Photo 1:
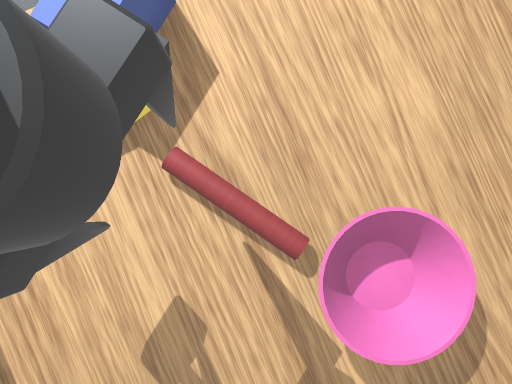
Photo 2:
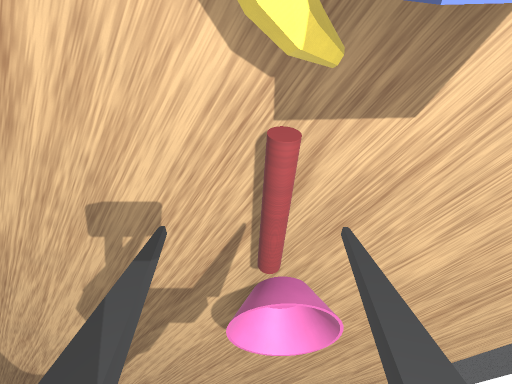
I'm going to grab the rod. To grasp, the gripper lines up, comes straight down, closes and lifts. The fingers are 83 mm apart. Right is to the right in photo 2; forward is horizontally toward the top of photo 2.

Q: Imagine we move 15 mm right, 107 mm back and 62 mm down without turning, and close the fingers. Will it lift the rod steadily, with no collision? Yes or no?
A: No

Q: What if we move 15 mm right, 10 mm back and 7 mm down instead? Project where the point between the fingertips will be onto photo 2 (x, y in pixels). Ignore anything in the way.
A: (283, 233)

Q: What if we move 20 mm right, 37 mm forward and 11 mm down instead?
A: (301, 149)
